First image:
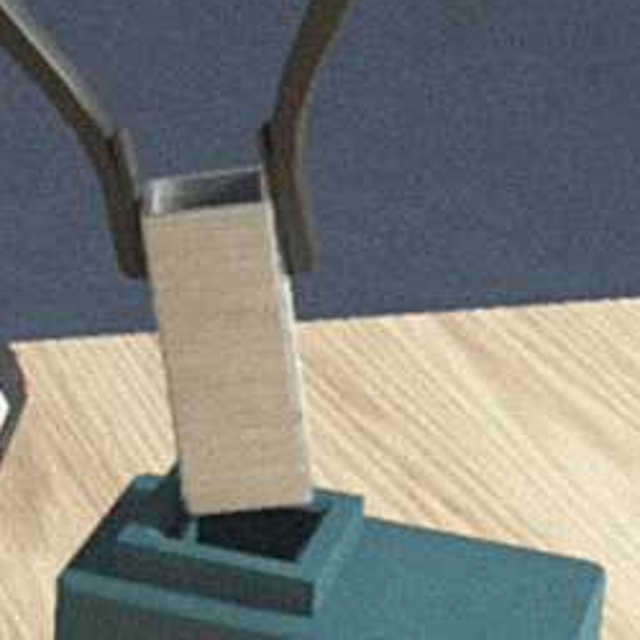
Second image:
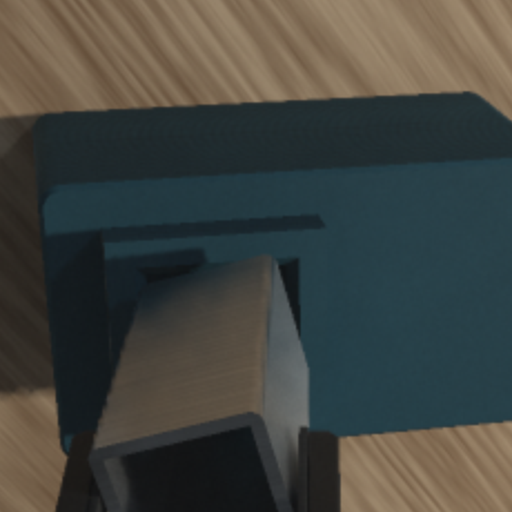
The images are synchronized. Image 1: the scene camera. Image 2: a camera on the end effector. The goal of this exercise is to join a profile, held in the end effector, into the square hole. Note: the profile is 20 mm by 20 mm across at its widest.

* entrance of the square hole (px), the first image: (242, 517)
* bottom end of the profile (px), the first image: (250, 482)
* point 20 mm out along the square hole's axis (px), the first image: (250, 401)
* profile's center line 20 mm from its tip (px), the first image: (232, 365)
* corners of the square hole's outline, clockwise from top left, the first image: (199, 479), (321, 503), (288, 558), (161, 531)
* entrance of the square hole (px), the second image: (220, 338)
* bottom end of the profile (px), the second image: (225, 333)
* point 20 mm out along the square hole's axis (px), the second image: (240, 397)
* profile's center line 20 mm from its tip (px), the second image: (215, 394)
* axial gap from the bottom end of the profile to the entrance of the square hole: 4.7 mm
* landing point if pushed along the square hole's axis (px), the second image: (220, 320)
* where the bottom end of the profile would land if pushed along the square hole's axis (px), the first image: (248, 510)
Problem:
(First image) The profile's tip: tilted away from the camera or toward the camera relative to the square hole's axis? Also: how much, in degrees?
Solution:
3° toward
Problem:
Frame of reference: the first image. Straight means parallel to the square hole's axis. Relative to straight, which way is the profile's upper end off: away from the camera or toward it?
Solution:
Its upper end is off away from the camera.
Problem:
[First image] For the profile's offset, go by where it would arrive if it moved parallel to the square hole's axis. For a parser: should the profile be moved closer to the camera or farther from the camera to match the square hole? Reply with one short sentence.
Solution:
It should be moved closer to the camera.
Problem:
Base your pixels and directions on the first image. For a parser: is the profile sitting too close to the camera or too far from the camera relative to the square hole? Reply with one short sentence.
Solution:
It is too far from the camera.
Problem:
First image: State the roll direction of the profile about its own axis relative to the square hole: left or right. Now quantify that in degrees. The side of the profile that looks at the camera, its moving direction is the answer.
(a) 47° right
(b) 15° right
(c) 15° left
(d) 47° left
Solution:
b
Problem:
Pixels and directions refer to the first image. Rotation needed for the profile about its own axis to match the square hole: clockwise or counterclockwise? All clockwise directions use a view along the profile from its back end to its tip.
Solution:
clockwise
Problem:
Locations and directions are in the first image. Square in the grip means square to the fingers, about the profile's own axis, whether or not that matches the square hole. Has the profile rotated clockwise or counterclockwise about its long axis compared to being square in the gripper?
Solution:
counterclockwise
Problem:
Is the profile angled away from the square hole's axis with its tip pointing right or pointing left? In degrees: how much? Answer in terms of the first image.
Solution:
11° right
